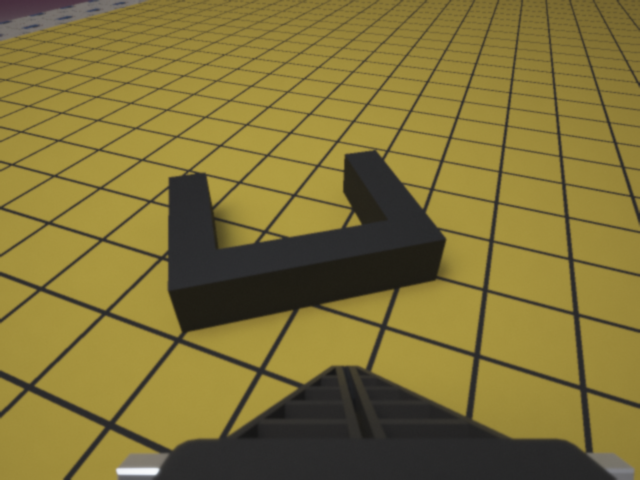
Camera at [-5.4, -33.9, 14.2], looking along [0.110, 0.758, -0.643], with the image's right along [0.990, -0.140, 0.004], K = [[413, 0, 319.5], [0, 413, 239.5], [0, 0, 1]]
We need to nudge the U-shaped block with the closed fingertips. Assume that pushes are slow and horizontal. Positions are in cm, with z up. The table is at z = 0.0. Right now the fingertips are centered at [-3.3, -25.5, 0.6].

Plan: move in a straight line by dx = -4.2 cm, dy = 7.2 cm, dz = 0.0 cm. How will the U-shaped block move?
It slides, and turns clockwise by about 25° (seen from above).

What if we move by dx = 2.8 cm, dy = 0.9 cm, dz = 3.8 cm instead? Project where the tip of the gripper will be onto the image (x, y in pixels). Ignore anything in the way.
[426, 276]

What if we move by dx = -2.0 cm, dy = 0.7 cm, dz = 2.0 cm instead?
[287, 328]

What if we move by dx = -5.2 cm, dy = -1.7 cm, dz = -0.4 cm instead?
[198, 441]

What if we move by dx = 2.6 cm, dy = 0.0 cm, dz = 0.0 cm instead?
[412, 363]
